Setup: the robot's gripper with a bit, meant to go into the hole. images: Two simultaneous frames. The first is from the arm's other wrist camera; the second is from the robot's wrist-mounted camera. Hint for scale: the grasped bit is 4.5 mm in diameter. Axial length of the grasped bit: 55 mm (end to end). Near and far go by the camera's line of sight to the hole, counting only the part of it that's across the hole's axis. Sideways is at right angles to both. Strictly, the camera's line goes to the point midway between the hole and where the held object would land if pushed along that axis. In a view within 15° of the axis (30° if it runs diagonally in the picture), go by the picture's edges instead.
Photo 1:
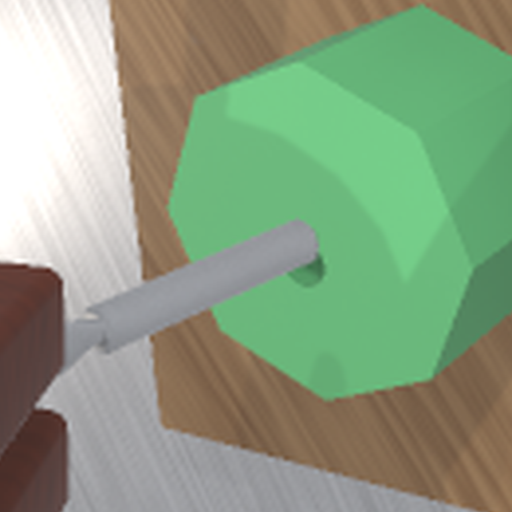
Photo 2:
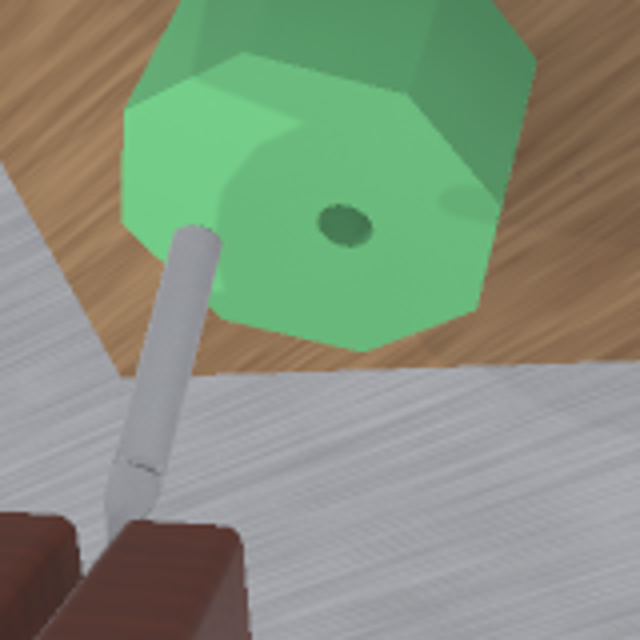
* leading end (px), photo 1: (305, 239)
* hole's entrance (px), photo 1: (302, 263)
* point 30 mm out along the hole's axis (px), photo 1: (112, 385)
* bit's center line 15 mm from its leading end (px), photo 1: (184, 292)
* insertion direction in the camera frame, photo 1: [0.43, -0.32, 0.84]
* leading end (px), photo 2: (198, 236)
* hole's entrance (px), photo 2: (345, 226)
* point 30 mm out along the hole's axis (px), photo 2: (266, 453)
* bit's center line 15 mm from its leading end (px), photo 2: (163, 374)
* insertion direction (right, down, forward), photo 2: [0.07, -0.72, 0.69]
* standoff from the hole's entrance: 11.0 mm
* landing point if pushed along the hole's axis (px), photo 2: (231, 160)
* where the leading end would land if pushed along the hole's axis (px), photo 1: (367, 200)
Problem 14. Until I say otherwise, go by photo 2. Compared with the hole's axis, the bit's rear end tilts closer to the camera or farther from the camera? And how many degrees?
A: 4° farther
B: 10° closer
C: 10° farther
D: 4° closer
C
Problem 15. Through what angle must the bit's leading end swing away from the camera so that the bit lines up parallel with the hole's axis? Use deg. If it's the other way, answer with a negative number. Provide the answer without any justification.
10
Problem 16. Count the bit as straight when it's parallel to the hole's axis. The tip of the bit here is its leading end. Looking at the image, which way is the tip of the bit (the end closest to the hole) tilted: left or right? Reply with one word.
left
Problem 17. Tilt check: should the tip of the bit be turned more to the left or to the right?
right
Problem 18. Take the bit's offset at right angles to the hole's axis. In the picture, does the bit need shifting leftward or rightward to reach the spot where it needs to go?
It needs shifting rightward.
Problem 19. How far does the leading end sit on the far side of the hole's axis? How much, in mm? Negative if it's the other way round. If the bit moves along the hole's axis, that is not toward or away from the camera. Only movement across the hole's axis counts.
-2.8
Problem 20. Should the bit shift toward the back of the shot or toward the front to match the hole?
Toward the back
